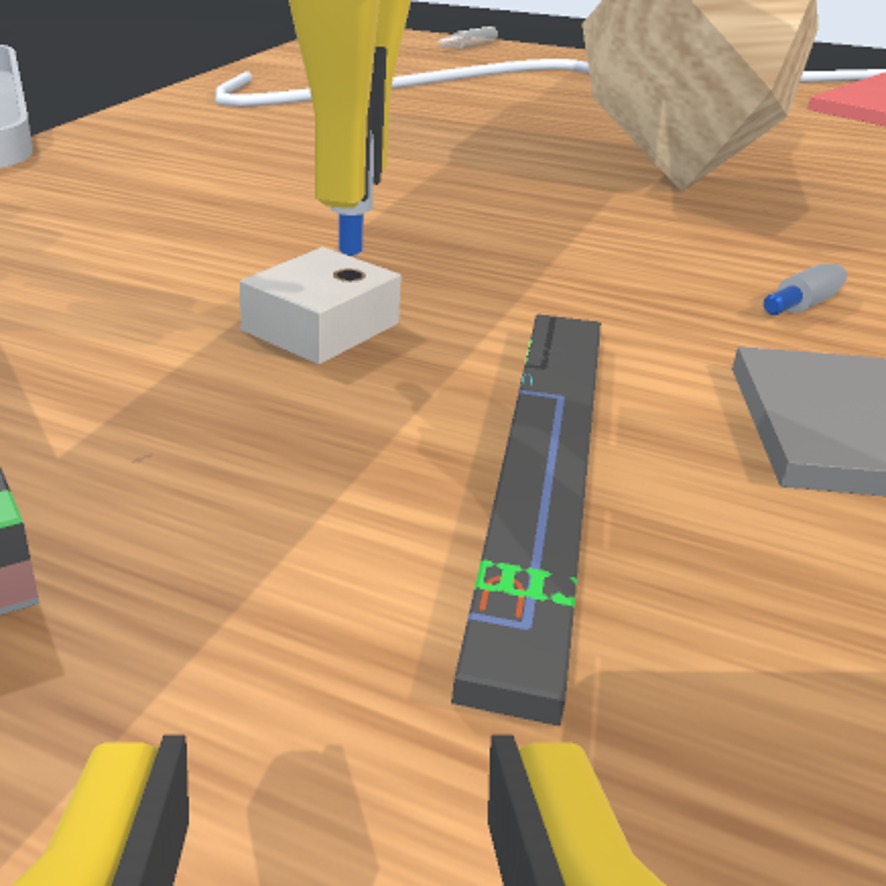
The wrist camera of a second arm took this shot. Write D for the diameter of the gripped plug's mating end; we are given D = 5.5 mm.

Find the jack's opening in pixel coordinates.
(349, 275)
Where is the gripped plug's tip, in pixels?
(350, 252)
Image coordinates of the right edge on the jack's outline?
(362, 275)
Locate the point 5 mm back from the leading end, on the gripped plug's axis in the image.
(350, 231)
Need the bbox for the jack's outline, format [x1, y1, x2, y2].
[336, 270, 362, 280]
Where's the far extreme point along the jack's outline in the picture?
(349, 270)
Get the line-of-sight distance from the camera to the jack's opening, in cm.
24.5 cm
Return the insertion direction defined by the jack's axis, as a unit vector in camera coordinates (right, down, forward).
[-0.02, 0.83, 0.55]
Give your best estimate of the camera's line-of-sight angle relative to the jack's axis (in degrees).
67°
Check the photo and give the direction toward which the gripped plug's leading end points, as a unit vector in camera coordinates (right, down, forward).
[0.00, 0.80, 0.60]
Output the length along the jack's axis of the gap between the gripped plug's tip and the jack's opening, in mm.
11.0 mm
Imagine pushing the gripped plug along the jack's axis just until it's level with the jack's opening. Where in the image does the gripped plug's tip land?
(349, 296)
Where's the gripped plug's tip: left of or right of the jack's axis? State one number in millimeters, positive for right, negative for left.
0.2
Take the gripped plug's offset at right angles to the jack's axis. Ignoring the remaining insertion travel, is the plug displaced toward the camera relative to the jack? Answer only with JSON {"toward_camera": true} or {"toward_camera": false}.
{"toward_camera": true}
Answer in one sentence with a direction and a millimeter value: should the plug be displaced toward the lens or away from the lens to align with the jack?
It should be displaced 12.4 mm away from the lens.
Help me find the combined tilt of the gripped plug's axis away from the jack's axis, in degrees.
4°
